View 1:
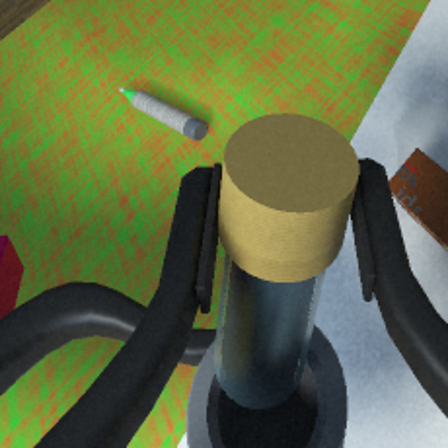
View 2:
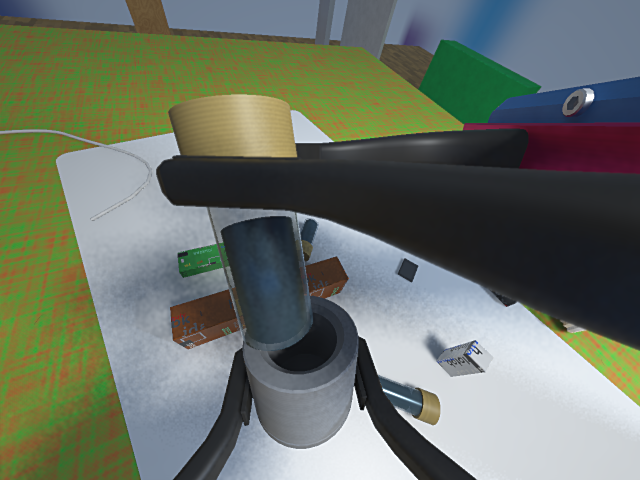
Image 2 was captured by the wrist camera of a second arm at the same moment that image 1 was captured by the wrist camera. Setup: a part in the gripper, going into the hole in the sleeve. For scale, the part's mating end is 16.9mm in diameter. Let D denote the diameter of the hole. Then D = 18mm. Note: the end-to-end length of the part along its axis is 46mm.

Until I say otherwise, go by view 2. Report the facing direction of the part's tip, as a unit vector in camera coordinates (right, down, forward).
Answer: [0.12, 0.94, 0.31]
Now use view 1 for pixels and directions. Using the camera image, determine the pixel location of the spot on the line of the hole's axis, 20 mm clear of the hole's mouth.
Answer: [263, 343]
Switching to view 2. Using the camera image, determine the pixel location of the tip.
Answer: [279, 326]
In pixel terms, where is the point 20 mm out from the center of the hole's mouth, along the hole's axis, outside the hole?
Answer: [298, 266]
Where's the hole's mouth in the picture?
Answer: [301, 332]
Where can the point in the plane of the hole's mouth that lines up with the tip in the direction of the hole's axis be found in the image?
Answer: [280, 335]
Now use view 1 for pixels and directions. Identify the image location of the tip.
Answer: [259, 355]
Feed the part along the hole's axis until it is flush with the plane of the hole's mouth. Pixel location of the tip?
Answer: [260, 362]
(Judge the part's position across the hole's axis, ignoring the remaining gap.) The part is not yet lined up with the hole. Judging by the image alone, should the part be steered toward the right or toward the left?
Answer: Toward the right
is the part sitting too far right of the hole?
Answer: no
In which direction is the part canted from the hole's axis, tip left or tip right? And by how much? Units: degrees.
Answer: 9 degrees left
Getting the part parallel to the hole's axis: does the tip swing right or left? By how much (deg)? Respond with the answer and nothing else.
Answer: 9 degrees right
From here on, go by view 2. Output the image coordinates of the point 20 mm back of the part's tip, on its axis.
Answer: [262, 249]
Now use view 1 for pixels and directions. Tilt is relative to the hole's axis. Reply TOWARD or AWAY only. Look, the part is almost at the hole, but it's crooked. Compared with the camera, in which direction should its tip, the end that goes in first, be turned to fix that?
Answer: AWAY
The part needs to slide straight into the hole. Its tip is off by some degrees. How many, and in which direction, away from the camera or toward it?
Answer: 7 degrees, toward the camera.
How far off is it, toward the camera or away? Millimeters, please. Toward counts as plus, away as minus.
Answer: -5 mm
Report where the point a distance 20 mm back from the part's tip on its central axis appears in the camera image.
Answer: [272, 279]
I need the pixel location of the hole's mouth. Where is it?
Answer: [267, 397]
